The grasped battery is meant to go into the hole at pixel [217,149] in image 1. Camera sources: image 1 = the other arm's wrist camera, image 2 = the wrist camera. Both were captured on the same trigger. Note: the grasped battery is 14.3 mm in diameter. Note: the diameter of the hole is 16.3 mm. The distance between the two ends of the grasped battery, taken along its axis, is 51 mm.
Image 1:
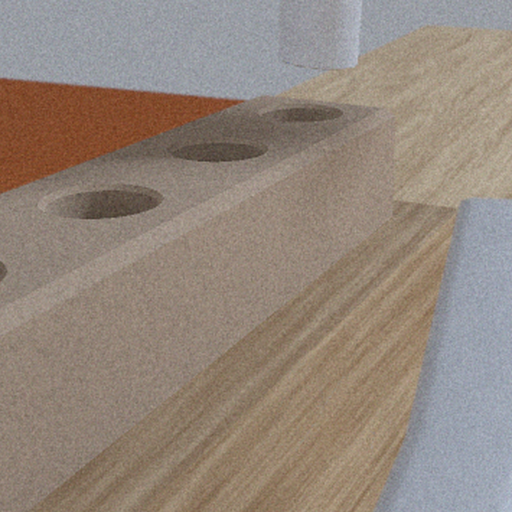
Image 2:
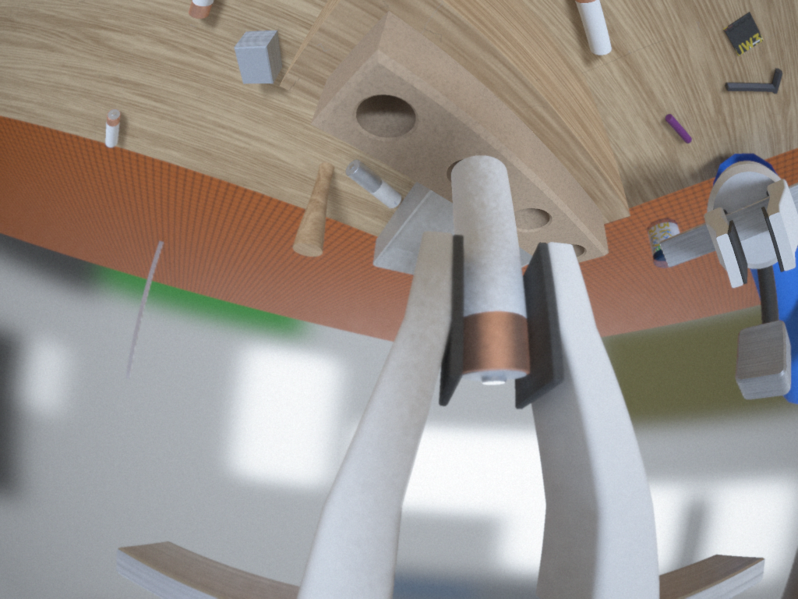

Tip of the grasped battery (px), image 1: (317, 61)
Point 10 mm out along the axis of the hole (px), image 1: (214, 91)
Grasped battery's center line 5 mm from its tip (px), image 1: (319, 32)
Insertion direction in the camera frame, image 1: [-0.03, 0.88, 0.47]
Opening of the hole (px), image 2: (471, 176)
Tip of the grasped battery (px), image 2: (479, 173)
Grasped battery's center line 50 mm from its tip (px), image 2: (493, 376)
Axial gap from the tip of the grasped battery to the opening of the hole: 14.2 mm
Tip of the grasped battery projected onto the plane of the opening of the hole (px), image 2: (477, 134)
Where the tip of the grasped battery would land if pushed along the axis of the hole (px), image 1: (318, 141)
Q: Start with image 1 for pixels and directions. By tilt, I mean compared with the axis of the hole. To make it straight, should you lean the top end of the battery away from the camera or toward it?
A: away
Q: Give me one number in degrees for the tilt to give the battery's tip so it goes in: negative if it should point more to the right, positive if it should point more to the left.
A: -4°
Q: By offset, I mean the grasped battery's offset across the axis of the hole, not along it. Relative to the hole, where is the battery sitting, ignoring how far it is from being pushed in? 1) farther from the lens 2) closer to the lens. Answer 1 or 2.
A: 1
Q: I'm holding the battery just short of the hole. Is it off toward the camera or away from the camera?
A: It's off away from the camera.
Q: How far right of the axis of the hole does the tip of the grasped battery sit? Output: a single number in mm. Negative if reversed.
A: +18.3
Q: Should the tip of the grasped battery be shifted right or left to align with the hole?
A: Left
